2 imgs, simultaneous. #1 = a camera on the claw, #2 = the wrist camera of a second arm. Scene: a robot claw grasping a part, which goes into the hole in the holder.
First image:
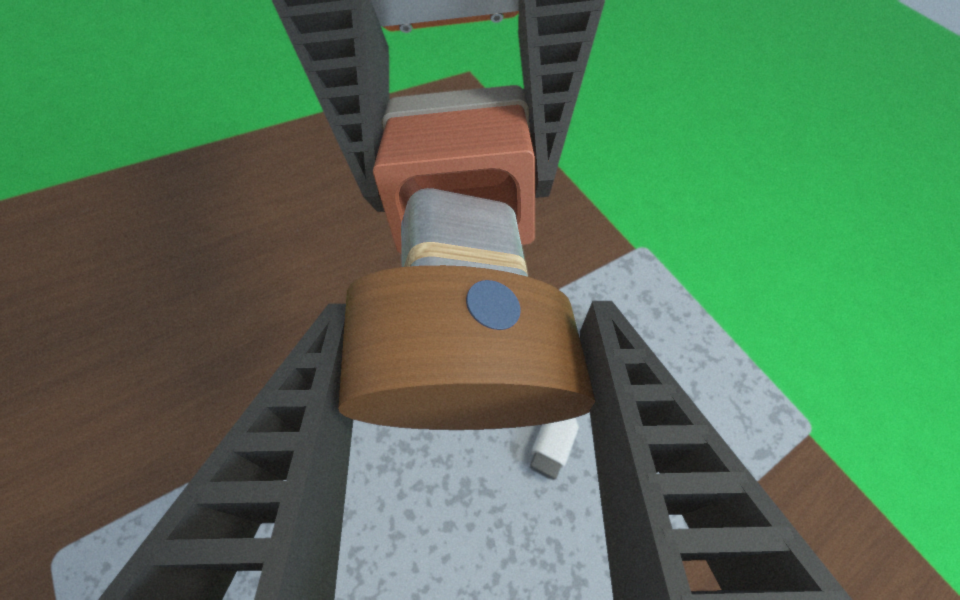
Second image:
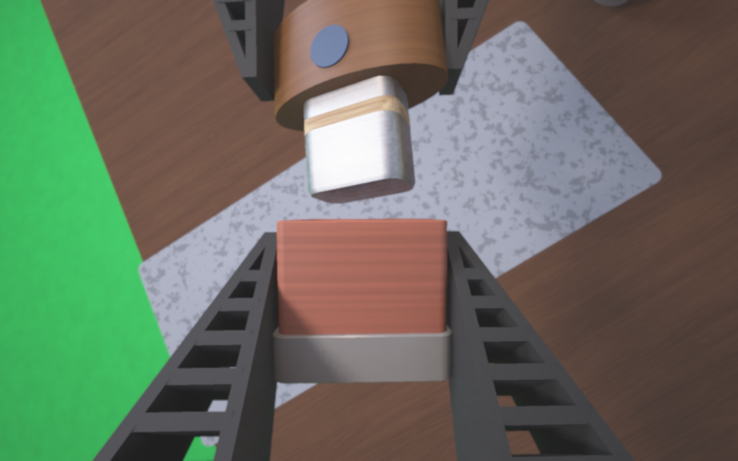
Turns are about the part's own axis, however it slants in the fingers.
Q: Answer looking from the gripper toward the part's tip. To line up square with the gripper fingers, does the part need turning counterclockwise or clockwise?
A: Counterclockwise

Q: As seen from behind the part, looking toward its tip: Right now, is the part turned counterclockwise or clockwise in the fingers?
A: Clockwise

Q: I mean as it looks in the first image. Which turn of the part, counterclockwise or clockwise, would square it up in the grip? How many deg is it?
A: Counterclockwise, 20 degrees

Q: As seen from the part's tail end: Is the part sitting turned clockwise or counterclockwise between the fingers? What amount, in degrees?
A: Clockwise, 20 degrees
